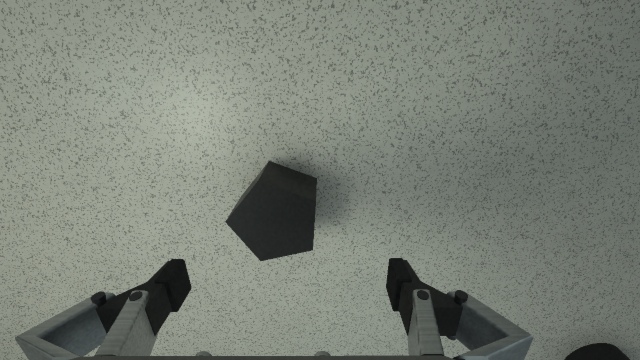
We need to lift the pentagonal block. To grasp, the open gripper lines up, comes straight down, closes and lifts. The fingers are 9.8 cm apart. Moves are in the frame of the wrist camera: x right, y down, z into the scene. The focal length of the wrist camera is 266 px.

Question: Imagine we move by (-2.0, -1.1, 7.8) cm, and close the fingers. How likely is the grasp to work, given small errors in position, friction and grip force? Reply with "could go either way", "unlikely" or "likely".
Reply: likely

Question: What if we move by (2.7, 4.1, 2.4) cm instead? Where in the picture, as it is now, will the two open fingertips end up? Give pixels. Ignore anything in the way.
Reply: (256, 328) and (423, 328)

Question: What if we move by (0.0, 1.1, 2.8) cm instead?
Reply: (211, 276) and (375, 275)

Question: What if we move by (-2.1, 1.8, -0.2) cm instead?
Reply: (143, 311) and (344, 311)

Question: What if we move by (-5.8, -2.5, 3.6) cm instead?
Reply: (124, 214) and (280, 213)

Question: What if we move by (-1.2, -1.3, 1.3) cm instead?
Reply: (178, 241) and (359, 240)

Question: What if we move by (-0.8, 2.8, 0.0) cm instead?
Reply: (173, 330) and (371, 329)

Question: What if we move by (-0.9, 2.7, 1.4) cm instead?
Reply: (183, 314) and (363, 314)

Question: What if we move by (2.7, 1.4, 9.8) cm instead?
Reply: (276, 249) and (390, 249)
